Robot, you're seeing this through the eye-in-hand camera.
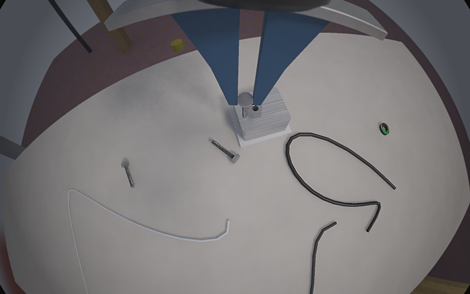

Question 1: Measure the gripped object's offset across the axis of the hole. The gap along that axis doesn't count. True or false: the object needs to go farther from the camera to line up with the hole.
True
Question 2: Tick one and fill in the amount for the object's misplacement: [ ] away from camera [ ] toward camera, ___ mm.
Toward camera, 14.8 mm
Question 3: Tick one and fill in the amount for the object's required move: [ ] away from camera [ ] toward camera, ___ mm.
Away from camera, 14.8 mm
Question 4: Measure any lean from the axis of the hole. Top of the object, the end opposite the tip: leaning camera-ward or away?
Camera-ward
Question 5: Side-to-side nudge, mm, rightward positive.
9.8 mm
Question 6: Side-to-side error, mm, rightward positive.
-9.8 mm
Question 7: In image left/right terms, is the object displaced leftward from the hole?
Yes
